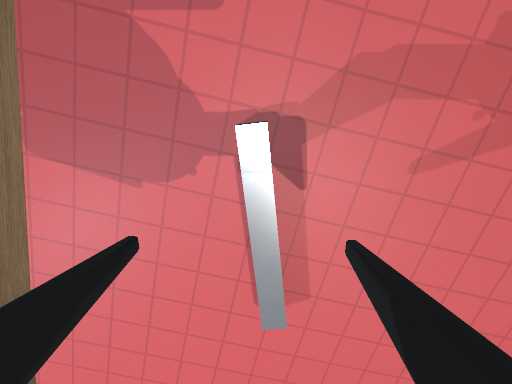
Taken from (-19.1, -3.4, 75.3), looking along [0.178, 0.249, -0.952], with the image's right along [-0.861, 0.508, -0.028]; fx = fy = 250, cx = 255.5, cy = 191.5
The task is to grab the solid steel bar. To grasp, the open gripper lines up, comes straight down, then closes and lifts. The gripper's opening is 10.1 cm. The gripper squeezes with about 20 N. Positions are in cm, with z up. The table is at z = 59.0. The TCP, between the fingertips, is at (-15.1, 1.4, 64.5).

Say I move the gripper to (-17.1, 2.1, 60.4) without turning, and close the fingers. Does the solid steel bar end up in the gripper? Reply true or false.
true
